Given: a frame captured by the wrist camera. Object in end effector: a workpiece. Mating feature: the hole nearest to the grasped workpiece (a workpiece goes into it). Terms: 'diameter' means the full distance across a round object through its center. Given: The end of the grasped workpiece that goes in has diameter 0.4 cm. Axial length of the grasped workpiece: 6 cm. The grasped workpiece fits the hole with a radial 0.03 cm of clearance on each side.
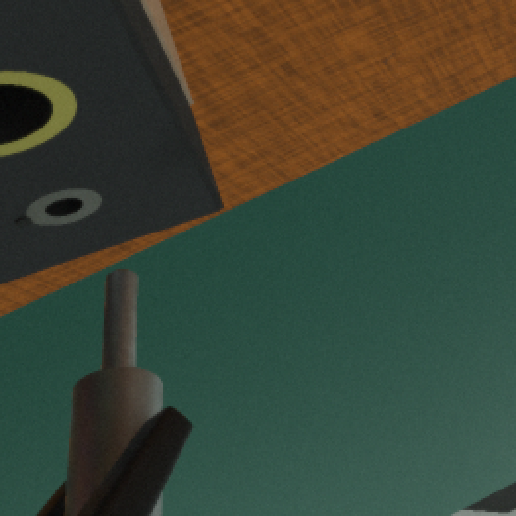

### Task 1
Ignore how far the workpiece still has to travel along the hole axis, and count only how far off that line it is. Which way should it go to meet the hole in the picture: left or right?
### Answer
Left
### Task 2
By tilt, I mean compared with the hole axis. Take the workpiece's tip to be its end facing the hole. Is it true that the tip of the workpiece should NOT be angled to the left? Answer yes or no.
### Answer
no
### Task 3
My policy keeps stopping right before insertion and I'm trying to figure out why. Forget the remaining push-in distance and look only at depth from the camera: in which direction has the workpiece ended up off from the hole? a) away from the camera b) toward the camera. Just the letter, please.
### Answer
a
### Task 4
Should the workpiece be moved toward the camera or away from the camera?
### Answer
toward the camera
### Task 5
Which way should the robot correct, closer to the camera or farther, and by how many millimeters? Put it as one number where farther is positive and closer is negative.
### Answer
-6.6 mm
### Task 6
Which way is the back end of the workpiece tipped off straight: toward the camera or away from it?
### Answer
The back end is tipped toward the camera.
